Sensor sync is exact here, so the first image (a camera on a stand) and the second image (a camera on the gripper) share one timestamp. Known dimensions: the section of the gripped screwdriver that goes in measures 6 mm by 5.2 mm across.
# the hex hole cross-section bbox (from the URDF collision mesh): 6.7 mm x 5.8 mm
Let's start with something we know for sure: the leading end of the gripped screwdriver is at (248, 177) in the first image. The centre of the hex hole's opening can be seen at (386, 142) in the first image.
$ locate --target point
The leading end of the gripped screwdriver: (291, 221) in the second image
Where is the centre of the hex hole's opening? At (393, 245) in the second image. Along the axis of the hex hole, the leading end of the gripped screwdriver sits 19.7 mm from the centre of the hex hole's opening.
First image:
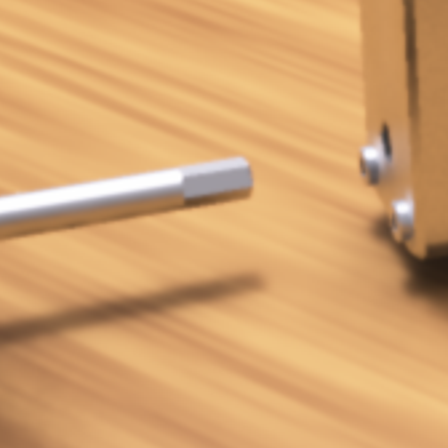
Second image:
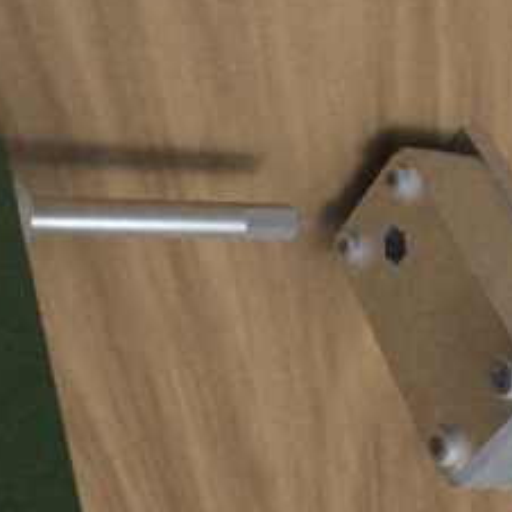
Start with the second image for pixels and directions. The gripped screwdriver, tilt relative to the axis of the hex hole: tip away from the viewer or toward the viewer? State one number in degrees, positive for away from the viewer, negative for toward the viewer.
-2
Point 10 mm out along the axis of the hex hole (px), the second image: (344, 240)
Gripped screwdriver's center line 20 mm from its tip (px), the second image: (182, 218)

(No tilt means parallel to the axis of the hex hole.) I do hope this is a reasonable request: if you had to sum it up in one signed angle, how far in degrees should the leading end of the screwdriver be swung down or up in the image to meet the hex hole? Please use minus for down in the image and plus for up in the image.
-4°
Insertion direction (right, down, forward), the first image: [0.94, -0.14, 0.32]
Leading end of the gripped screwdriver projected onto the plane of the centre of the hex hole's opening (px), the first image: (386, 156)
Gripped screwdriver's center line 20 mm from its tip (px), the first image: (107, 201)
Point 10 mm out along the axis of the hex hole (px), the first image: (316, 152)

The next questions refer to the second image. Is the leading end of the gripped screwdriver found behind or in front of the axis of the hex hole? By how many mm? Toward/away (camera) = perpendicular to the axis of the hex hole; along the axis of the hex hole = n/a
Behind, 1.3 mm

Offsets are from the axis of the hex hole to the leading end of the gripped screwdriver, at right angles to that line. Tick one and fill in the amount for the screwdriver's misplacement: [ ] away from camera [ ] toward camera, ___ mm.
Away from camera, 1.3 mm
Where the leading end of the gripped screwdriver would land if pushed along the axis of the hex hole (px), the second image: (389, 231)

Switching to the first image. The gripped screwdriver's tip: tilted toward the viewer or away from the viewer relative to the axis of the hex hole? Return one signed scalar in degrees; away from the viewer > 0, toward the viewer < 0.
5

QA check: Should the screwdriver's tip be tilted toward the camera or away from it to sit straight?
The tip should be tilted 5° toward the camera.
